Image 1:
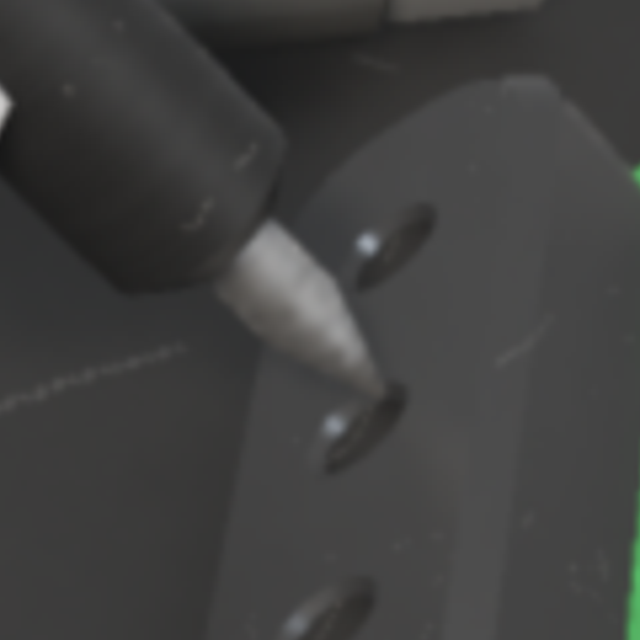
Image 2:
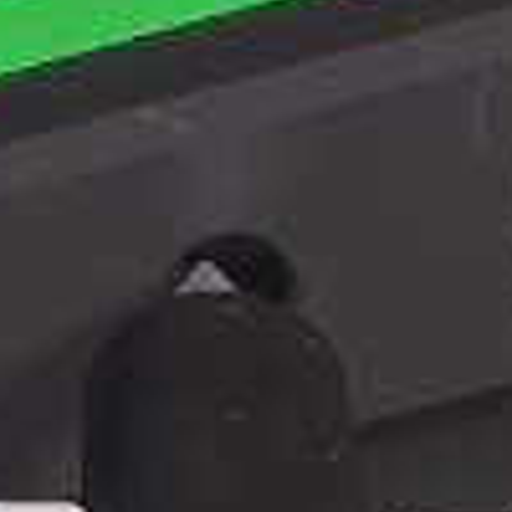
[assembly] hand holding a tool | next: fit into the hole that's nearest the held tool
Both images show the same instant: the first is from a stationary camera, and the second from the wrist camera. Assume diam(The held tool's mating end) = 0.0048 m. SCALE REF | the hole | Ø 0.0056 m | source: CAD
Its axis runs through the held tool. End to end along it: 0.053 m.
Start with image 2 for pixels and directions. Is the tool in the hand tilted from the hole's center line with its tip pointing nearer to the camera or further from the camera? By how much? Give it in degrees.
Further, 2°
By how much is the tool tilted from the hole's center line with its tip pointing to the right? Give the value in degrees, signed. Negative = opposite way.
-3
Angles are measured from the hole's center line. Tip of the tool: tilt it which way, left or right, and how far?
3° to the right
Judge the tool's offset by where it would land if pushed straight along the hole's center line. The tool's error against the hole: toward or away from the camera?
Toward
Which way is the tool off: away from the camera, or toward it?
toward
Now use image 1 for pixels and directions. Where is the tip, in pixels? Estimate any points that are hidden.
(382, 394)
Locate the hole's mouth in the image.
(357, 428)
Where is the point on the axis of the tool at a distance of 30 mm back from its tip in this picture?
(24, 38)
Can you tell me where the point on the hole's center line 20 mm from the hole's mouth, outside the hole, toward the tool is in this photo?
(123, 183)
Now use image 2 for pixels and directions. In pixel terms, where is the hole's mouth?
(231, 294)
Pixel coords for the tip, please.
(203, 266)
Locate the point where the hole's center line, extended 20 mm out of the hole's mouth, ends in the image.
(222, 490)
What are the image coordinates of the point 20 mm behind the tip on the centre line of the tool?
(219, 451)
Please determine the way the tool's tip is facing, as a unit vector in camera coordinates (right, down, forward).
[-0.05, -0.43, 0.90]
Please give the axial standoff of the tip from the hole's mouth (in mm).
0.7 mm
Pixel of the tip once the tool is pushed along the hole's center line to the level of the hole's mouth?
(204, 261)
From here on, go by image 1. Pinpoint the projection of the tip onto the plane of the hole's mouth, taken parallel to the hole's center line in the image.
(389, 402)
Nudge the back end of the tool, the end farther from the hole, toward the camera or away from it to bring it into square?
Away from it
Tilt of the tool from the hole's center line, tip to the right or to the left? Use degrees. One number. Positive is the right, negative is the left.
+1
